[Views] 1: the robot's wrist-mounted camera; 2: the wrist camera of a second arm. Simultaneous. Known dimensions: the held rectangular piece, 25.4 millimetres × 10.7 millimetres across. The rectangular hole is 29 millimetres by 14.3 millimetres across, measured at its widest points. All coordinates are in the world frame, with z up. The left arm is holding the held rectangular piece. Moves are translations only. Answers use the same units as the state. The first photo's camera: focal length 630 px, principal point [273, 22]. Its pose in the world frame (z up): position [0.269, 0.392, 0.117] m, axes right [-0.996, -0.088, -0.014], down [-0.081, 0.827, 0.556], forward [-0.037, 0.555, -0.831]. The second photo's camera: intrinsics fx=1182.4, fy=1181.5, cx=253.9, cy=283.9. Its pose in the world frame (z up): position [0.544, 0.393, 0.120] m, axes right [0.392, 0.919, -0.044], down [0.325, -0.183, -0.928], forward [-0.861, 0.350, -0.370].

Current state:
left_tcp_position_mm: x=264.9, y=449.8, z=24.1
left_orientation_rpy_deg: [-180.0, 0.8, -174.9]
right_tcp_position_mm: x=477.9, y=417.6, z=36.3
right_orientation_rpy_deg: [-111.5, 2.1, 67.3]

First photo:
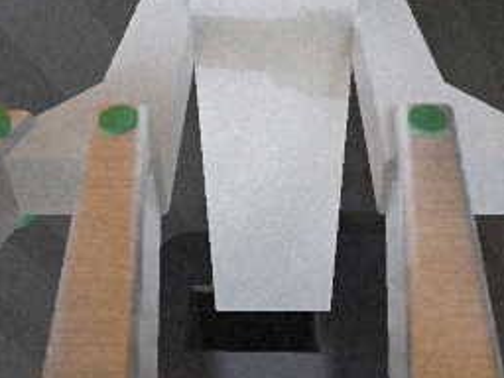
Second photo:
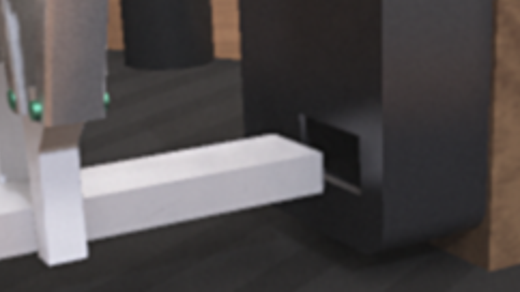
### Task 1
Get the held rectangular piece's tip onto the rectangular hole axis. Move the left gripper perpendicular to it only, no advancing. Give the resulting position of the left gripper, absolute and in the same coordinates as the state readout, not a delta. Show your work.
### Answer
Now at x=264.9, y=449.8, z=24.1
Move by x=4.5, y=0.4, z=2.4
x: 264.9 + 4.5 = 269.4
y: 449.8 + 0.4 = 450.2
z: 24.1 + 2.4 = 26.5
Answer: x=269.4, y=450.2, z=26.5
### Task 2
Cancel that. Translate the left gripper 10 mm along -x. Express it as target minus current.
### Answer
x=-10.0, y=0.0, z=0.0
